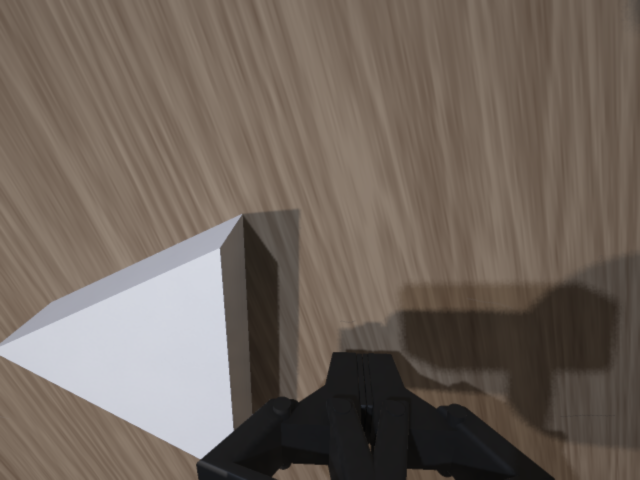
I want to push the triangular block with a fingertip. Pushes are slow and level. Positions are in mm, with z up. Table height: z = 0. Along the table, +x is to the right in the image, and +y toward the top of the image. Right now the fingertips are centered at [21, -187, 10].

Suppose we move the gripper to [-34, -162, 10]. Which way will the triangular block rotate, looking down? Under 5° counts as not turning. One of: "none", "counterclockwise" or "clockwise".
counterclockwise

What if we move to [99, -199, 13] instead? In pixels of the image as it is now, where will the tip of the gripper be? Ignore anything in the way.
[605, 414]

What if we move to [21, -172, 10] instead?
[362, 333]

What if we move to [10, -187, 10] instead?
[324, 369]
